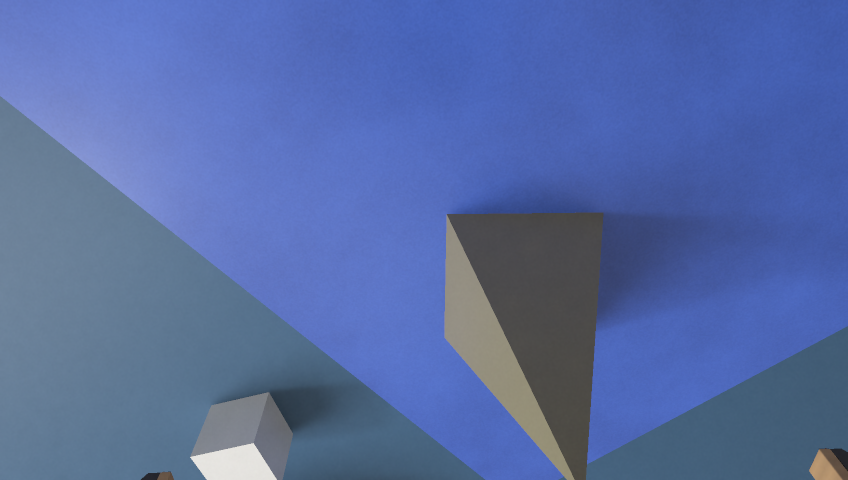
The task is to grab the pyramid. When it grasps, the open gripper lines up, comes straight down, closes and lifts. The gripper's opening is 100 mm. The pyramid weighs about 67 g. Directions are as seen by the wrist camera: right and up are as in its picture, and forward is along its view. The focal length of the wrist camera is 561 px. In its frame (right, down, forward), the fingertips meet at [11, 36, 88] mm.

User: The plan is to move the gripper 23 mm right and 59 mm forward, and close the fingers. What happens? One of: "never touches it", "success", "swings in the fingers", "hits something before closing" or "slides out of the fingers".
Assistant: success

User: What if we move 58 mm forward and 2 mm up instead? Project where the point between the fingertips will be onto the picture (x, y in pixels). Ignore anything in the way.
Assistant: [466, 370]

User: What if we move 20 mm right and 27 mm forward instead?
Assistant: [576, 416]

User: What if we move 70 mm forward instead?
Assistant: [462, 368]

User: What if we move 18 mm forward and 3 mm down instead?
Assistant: [482, 448]

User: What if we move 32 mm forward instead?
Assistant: [475, 408]
